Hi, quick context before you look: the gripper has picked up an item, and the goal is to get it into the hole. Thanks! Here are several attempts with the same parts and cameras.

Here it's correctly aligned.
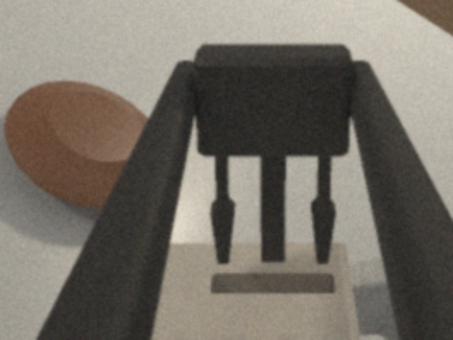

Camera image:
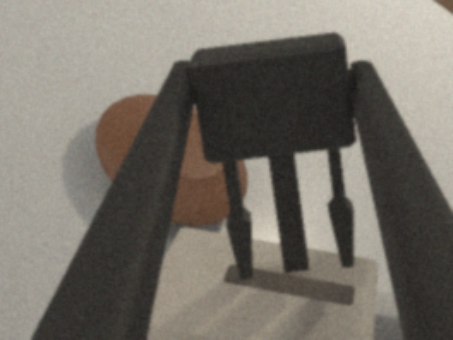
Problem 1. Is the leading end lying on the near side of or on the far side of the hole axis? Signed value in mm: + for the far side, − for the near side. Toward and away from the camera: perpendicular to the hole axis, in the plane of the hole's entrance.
2.2

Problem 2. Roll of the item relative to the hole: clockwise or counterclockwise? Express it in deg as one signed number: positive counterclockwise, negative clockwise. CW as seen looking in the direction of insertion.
13

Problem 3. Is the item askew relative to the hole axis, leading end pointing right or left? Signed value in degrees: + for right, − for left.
9

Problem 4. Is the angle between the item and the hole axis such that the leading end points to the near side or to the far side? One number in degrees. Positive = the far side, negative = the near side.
-1

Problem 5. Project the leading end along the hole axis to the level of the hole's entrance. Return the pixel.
[296, 276]

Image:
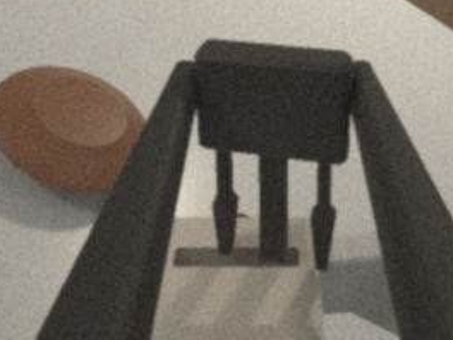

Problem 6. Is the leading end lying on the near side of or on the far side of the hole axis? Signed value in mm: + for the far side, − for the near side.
0.3

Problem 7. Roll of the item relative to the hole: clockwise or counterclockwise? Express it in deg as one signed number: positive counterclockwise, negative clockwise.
-12

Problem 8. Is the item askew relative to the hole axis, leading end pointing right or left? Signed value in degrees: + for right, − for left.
0

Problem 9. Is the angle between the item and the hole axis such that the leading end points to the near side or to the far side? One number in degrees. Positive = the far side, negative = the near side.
0

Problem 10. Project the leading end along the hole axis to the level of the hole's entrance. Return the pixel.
[274, 254]

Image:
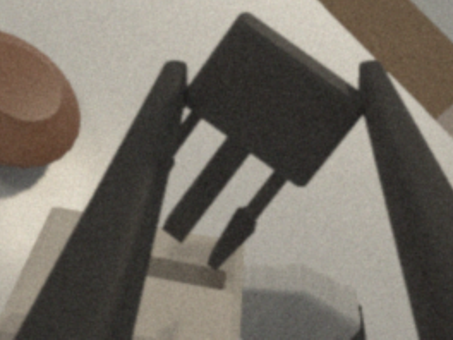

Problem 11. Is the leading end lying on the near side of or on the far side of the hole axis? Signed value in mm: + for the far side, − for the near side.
0.1

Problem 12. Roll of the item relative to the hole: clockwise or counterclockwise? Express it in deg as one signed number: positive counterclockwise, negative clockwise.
-10

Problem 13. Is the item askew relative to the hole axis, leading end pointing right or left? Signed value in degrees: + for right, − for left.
-21

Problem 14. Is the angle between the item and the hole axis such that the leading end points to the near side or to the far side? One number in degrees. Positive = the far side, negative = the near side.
-1

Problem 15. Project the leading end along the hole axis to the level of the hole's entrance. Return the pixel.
[164, 268]

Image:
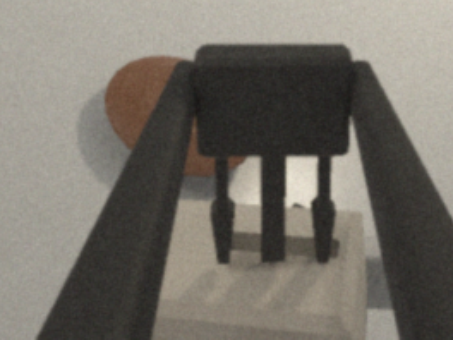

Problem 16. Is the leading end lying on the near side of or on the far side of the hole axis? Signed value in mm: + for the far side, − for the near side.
-4.0

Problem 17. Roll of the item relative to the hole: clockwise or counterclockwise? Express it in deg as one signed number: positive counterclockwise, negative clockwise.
12

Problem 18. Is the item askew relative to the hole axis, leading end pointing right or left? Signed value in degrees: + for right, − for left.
-5

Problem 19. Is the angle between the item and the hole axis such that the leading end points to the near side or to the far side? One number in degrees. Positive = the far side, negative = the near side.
0

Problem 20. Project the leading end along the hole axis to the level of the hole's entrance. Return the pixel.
[273, 260]

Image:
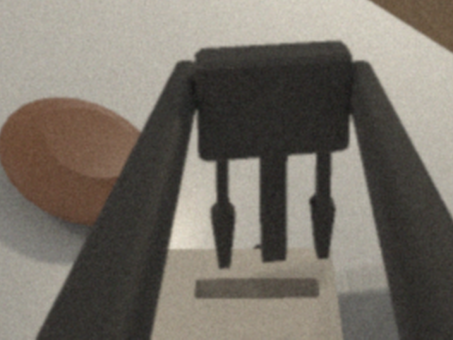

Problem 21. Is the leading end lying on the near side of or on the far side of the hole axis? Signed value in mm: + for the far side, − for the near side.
0.3

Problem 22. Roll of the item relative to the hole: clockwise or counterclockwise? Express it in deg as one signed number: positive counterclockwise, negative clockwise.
7

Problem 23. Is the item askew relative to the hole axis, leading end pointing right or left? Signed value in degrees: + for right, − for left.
-1

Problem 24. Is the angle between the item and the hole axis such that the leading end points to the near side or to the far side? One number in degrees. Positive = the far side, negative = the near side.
2

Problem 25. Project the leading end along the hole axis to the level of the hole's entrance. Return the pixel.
[273, 286]
